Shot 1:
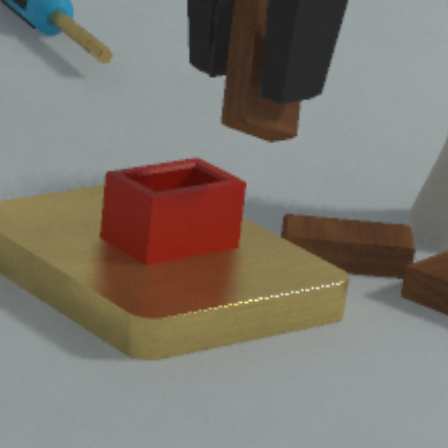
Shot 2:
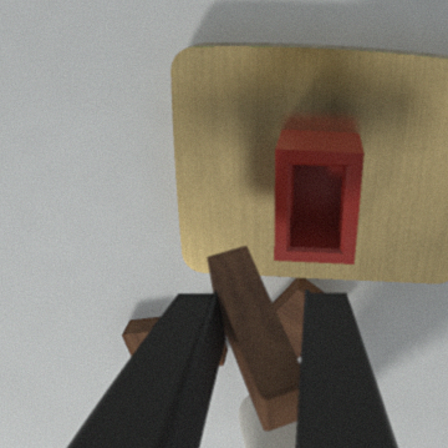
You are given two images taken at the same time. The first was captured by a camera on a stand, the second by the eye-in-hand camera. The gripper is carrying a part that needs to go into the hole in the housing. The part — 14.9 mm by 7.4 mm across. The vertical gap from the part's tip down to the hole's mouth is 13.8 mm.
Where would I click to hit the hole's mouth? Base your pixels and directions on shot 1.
x=176, y=177

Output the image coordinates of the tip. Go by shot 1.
x=258, y=132

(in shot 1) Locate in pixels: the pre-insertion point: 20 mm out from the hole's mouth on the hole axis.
x=185, y=85

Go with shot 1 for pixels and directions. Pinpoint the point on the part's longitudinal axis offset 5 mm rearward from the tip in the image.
x=261, y=109

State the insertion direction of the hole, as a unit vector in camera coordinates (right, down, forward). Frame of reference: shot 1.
[-0.06, 0.89, 0.46]

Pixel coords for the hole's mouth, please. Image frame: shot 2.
x=316, y=209

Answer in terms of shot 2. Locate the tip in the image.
x=229, y=274

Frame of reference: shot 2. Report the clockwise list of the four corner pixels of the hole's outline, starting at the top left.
x=291, y=165, x=346, y=168, x=340, y=250, x=289, y=248

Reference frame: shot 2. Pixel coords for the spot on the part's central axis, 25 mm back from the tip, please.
x=276, y=390

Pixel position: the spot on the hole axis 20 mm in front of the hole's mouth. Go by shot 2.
x=315, y=257

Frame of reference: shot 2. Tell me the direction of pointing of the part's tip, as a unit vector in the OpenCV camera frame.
[-0.40, -0.74, 0.54]

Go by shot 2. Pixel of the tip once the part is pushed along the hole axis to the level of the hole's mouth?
x=239, y=240

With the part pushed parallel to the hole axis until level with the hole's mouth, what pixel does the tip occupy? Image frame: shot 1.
x=250, y=195

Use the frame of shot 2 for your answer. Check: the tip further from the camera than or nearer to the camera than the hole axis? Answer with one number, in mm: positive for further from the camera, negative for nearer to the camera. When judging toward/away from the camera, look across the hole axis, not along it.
10.2

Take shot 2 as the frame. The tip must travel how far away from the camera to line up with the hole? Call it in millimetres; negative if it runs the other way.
-10.2

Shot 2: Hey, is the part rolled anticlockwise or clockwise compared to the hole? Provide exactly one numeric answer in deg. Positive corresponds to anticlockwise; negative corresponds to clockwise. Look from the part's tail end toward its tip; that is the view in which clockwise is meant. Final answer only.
3.6

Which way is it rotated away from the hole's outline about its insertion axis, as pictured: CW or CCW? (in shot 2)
CCW

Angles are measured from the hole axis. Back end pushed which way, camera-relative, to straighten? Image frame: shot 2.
Toward the camera.

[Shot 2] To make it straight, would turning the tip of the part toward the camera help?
No

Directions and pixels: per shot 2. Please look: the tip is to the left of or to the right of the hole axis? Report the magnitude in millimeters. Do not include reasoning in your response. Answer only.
left, 14.4 mm
